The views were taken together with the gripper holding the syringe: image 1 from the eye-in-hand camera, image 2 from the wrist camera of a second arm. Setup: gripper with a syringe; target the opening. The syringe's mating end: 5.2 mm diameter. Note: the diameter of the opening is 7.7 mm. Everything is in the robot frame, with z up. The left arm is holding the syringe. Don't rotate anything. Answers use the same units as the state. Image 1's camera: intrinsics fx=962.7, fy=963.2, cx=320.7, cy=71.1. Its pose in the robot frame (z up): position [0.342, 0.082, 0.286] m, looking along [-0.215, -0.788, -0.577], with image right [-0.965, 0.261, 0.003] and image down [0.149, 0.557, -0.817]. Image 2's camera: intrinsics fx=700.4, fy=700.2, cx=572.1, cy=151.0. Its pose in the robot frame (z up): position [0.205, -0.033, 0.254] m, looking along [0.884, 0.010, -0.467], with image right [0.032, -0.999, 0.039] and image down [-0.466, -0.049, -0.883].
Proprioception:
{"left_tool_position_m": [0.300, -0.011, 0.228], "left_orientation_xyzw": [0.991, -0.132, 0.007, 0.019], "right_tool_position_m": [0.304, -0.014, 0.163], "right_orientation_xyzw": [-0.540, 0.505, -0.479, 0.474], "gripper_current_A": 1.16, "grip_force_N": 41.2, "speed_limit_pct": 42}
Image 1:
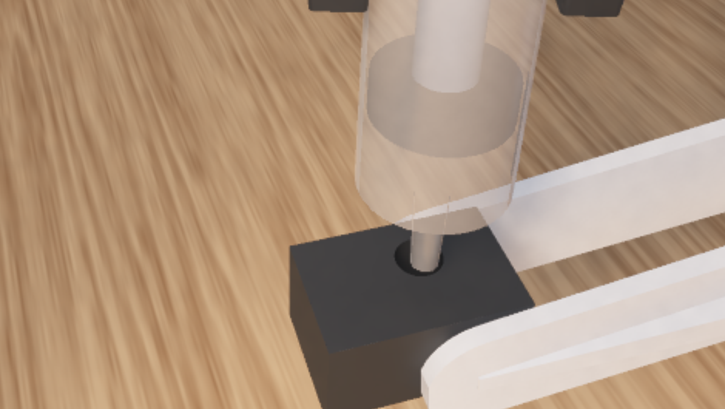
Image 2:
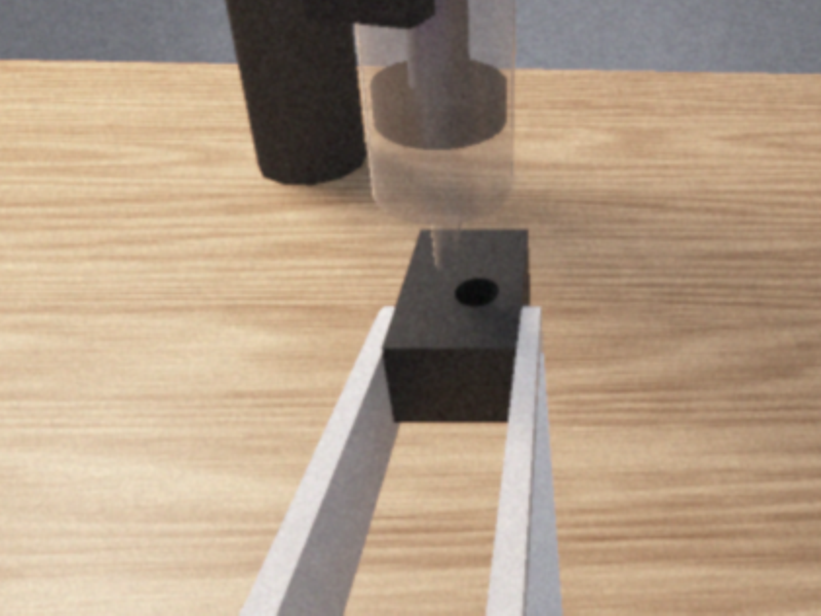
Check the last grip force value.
41.2 N
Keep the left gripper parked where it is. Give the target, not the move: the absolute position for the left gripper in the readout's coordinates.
[0.300, -0.011, 0.228]
